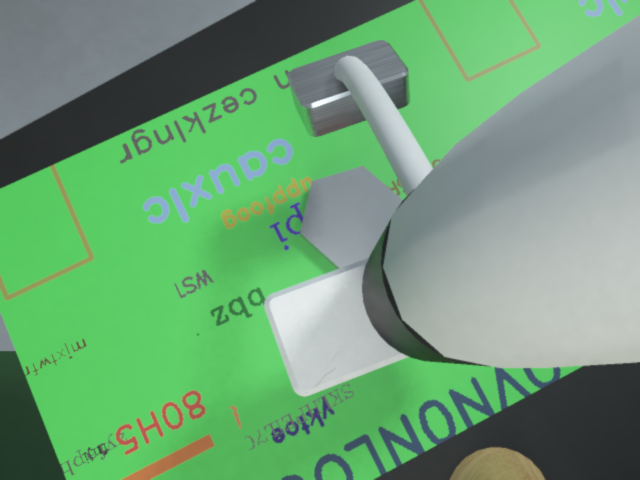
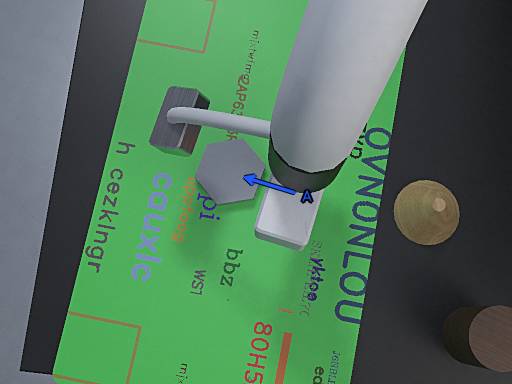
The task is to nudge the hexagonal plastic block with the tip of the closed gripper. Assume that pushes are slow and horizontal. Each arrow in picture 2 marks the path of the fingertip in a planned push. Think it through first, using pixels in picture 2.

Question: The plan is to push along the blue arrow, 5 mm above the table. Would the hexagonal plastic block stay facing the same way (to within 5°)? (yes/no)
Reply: Center of mass: (230, 172)
Path: (293, 192) to (245, 177)
Looking along the push, its line passes 1 mm left of the center of mass.
That leaves almost no lever to turn it.
Answer: yes
